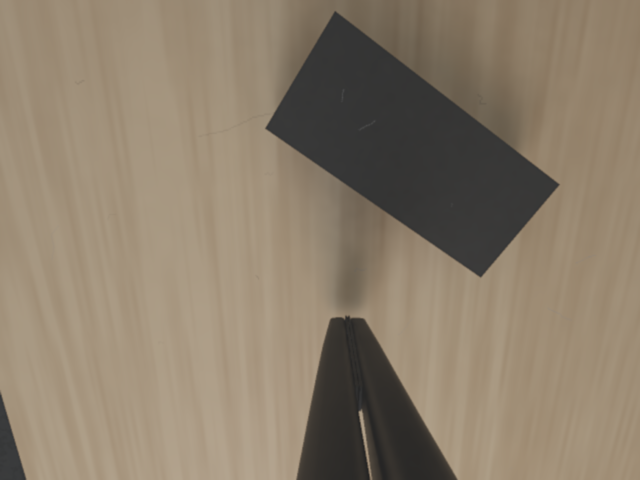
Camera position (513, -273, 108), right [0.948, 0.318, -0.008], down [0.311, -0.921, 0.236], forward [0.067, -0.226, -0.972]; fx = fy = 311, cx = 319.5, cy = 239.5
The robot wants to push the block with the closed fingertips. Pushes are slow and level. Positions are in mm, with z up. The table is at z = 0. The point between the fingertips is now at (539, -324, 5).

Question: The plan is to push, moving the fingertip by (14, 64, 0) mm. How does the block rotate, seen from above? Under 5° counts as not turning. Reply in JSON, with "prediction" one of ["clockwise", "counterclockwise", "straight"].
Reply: {"prediction": "counterclockwise"}

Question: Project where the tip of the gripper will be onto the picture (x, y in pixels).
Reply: (454, 166)

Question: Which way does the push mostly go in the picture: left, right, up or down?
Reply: up
